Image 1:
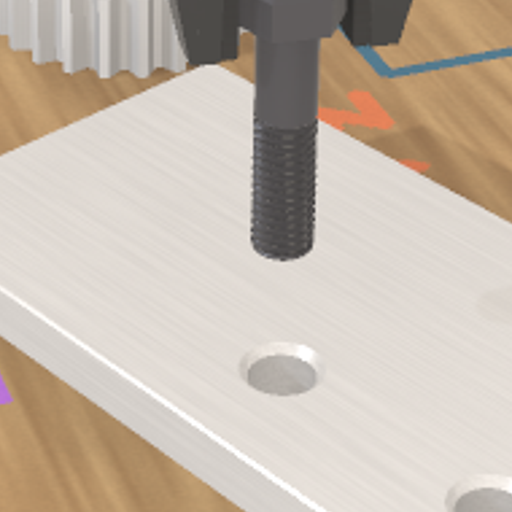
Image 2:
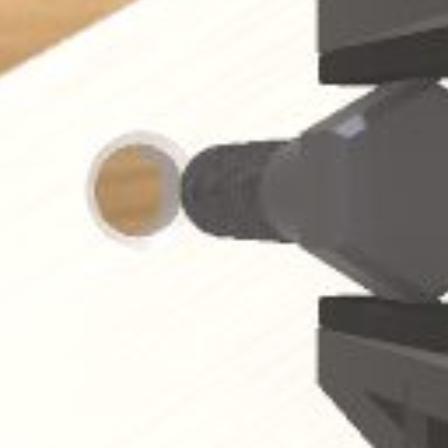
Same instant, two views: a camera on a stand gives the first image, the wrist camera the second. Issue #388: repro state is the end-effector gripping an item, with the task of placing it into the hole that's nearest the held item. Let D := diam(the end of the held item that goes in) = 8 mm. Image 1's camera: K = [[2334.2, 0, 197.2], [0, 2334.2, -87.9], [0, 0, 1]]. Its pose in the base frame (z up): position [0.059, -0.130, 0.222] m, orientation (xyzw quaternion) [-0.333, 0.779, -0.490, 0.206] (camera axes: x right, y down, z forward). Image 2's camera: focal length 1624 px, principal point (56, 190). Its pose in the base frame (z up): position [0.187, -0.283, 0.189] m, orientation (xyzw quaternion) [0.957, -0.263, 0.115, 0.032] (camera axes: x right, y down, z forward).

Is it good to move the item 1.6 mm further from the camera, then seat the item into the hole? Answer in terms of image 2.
No. That move goes the wrong way. Move the item 1.6 mm nearer to the camera. Then push it straight in.
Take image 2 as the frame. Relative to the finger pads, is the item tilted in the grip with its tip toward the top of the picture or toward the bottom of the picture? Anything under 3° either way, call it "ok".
ok
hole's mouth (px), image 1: (282, 368)
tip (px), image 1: (282, 244)
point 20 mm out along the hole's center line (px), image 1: (285, 235)
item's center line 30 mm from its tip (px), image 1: (287, 32)
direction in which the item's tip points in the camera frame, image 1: [-0.01, 0.90, 0.43]
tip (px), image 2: (222, 190)
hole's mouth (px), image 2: (142, 190)
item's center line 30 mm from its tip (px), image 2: (374, 191)
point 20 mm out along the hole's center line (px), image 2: (212, 190)
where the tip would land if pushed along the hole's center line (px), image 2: (159, 190)
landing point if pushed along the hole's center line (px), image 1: (279, 360)
